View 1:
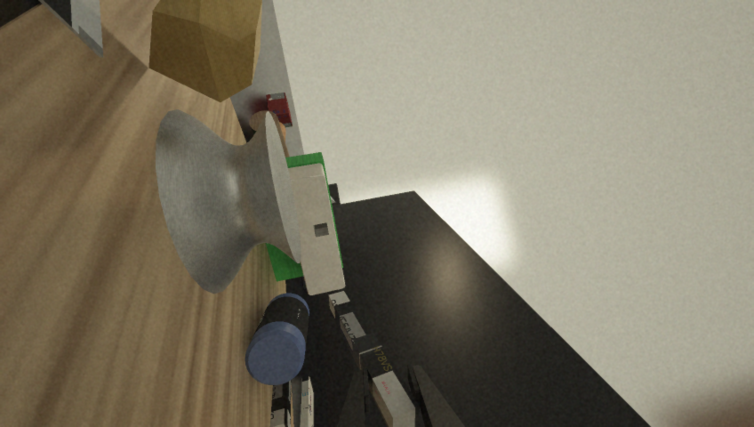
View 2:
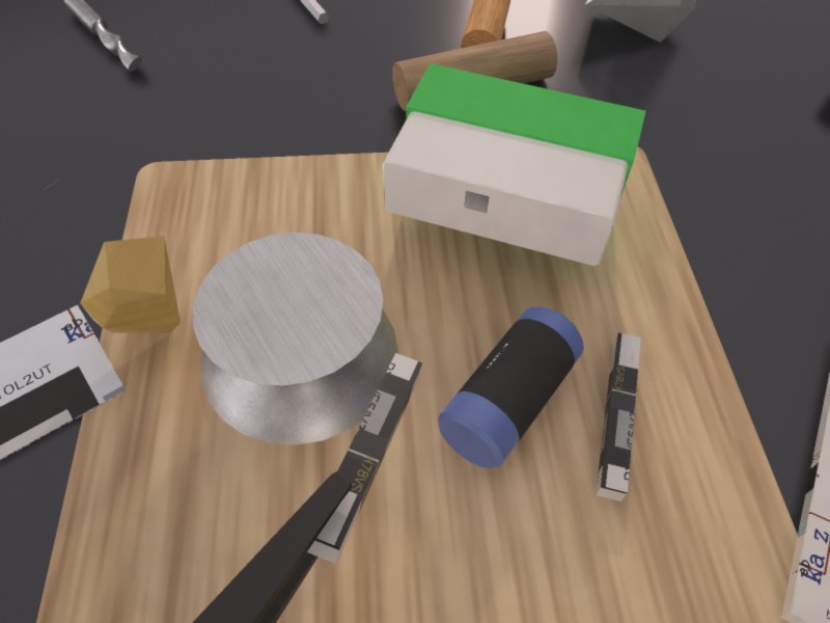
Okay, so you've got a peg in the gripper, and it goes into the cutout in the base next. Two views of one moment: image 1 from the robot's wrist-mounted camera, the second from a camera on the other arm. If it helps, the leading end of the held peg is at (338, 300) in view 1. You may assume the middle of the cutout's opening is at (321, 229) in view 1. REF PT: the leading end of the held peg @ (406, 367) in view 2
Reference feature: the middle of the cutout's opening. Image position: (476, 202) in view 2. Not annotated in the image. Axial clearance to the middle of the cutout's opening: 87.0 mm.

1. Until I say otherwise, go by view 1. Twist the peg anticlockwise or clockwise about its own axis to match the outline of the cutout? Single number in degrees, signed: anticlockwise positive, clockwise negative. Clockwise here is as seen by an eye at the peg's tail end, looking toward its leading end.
5

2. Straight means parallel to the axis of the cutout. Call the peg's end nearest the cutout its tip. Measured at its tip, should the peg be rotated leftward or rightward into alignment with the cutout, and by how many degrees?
Rightward, 12°

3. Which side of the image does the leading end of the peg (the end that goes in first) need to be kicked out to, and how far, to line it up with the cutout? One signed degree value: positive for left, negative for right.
-12°
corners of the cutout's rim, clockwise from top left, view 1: (313, 225), (326, 222), (329, 234), (315, 237)
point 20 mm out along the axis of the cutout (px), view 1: (322, 242)
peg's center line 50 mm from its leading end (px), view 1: (379, 374)
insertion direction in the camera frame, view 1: [-0.21, -0.37, 0.90]
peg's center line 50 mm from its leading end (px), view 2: (351, 485)
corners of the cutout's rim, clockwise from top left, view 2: (465, 190), (489, 196), (486, 213), (463, 207)
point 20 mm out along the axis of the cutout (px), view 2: (462, 236)
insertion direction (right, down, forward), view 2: [0.33, -0.77, 0.55]
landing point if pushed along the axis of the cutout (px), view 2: (477, 195)
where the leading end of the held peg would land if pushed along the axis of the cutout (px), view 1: (326, 229)
